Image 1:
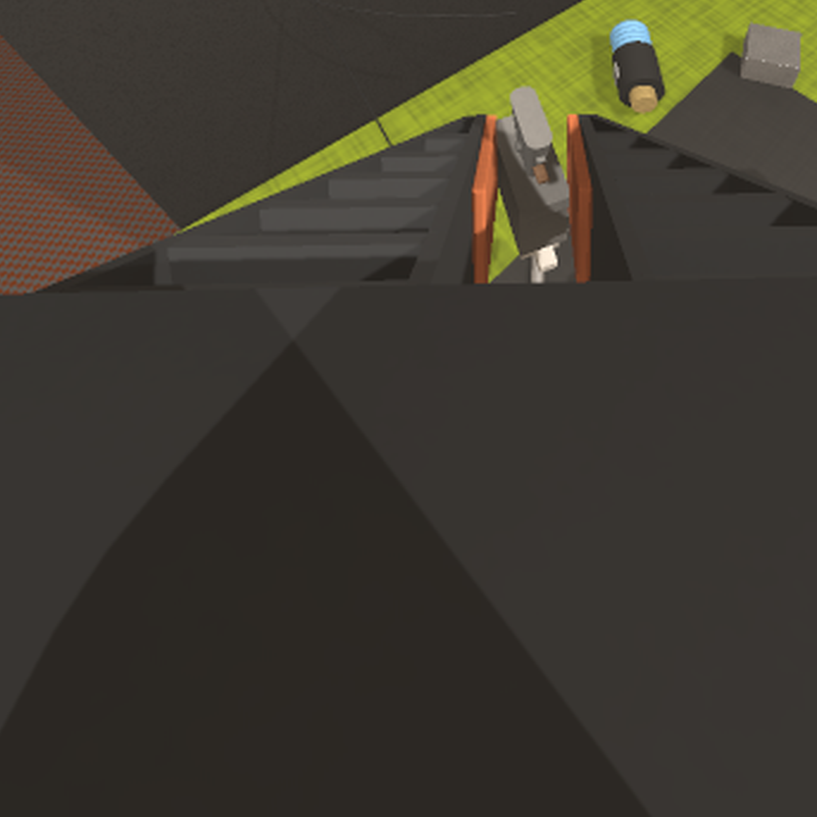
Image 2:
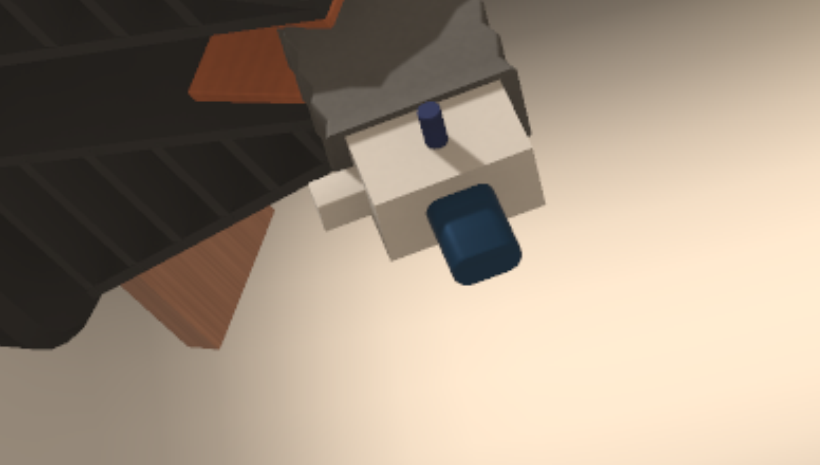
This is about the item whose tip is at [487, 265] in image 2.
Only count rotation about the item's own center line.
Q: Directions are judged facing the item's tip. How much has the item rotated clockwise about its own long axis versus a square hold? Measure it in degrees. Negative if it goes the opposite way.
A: +18.6
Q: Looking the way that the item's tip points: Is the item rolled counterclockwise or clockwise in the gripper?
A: Counterclockwise
